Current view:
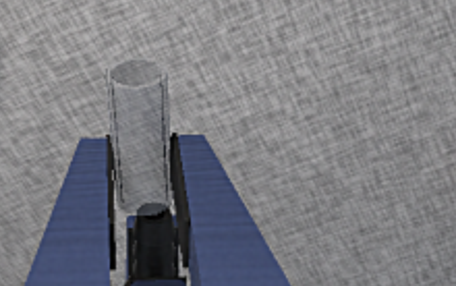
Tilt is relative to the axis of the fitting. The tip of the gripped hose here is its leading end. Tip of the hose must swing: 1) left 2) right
1
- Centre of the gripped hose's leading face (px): (144, 198)
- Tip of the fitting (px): (154, 213)
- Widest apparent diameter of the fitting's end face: 35 px
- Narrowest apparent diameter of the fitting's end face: 22 px
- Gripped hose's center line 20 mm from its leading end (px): (140, 130)
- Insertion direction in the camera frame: [0.03, 0.87, 0.49]
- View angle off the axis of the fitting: 51°
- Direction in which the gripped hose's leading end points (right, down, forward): [0.08, 0.86, 0.51]
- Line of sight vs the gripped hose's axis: 51°
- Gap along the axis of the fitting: 5 mm
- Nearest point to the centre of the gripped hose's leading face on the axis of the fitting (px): (154, 198)
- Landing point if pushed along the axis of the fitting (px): (144, 213)
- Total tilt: 3°
